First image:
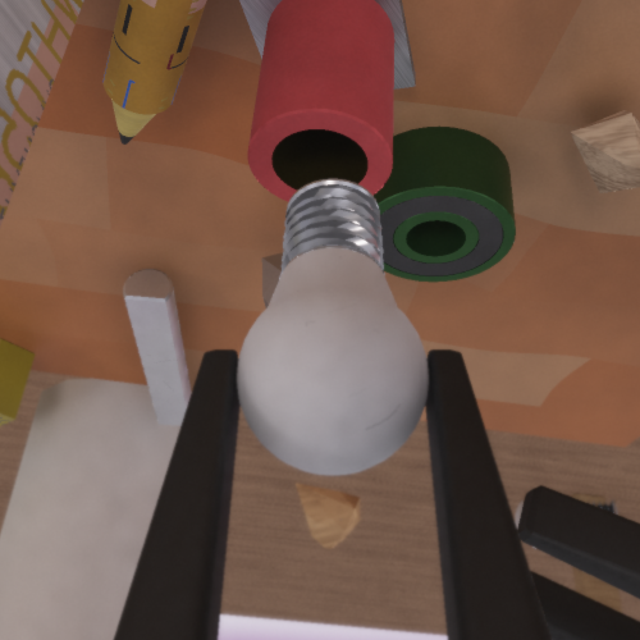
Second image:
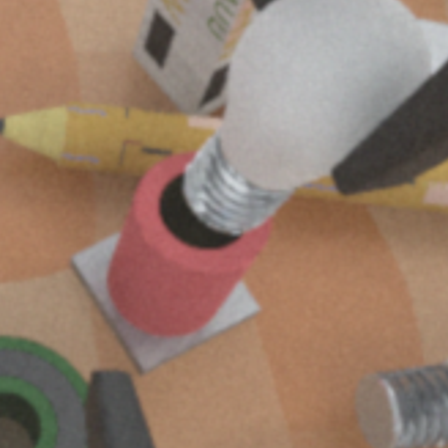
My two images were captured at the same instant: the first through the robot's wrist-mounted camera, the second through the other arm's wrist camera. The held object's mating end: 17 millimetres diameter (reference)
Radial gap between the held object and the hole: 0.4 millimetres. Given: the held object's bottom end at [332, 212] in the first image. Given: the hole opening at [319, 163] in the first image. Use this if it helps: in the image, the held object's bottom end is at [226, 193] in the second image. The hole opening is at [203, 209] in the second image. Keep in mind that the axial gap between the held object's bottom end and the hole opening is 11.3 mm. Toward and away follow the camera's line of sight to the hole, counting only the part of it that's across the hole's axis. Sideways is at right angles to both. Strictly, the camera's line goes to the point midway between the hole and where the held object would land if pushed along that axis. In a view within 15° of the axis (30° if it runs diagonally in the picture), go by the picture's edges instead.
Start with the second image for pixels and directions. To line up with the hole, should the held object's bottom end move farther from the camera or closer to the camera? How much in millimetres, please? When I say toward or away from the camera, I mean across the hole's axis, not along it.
farther, 2.0 mm

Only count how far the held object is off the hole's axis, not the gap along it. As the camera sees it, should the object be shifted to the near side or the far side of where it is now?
the far side

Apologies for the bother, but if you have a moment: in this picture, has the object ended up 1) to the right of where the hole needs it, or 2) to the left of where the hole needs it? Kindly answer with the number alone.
1

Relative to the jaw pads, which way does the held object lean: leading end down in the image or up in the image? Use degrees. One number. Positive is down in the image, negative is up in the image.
0

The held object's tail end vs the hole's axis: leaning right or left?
right

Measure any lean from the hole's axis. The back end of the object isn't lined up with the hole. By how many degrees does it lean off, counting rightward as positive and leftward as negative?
+8°

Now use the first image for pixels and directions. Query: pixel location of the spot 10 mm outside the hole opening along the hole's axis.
[316, 206]

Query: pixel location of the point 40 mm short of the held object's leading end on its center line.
[332, 406]

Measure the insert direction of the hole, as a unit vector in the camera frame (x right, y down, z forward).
[0.05, -0.83, 0.56]

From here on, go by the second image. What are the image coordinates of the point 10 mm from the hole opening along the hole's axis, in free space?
[217, 183]

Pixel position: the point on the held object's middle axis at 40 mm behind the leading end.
[344, 59]

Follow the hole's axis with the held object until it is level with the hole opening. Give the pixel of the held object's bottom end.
[209, 222]

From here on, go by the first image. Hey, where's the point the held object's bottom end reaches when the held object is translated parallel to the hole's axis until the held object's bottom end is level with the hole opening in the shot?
[336, 164]
